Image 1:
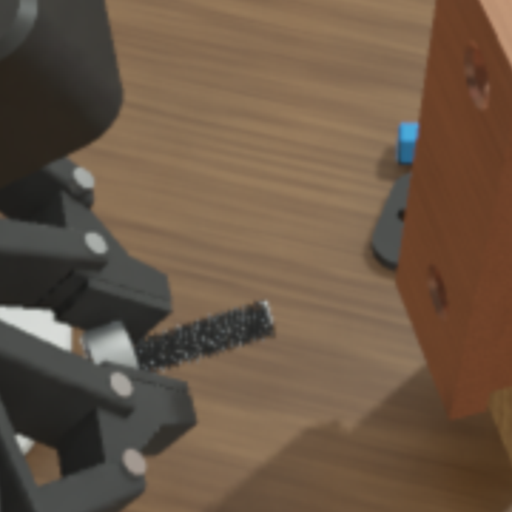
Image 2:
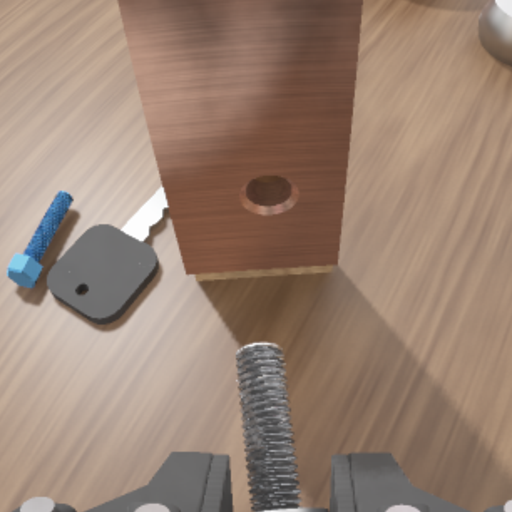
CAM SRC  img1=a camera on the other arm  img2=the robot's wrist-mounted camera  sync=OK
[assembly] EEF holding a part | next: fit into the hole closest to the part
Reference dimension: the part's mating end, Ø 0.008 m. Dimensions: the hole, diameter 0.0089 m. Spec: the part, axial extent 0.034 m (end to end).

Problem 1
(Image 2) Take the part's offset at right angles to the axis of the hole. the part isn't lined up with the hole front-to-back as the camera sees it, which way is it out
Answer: back, away from the camera
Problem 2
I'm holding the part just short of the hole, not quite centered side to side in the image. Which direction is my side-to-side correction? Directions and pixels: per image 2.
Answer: Rightward.
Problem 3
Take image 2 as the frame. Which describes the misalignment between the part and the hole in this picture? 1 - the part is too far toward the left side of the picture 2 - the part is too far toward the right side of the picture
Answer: 1
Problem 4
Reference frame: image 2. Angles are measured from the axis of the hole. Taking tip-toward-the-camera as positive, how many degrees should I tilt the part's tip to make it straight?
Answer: -4 degrees
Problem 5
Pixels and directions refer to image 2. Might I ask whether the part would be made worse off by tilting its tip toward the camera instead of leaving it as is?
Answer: Yes
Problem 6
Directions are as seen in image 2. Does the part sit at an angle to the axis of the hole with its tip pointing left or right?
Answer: Left
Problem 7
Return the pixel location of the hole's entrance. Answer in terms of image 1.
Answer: (437, 291)
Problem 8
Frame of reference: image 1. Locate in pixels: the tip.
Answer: (269, 317)
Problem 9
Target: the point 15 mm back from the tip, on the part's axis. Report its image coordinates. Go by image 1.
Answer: (192, 341)
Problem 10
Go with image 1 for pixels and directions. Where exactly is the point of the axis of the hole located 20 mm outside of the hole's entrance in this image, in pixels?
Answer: (337, 315)
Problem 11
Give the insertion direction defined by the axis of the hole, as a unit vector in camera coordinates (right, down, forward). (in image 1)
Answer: [0.95, -0.20, 0.26]
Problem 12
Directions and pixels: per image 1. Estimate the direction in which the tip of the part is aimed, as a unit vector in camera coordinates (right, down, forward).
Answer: [0.93, -0.28, 0.23]
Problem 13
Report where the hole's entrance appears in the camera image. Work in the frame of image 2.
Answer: (269, 195)
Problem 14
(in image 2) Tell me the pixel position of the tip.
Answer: (259, 351)
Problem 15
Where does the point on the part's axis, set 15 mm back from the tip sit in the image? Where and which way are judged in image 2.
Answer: (269, 442)
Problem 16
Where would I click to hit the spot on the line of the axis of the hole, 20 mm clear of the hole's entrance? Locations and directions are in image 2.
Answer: (275, 284)
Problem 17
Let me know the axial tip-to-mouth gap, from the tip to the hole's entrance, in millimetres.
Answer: 32
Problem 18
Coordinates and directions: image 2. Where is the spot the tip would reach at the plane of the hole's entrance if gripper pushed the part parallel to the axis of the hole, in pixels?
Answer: (252, 199)
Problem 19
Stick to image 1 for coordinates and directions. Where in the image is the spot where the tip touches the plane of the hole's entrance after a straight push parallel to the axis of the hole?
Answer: (431, 280)
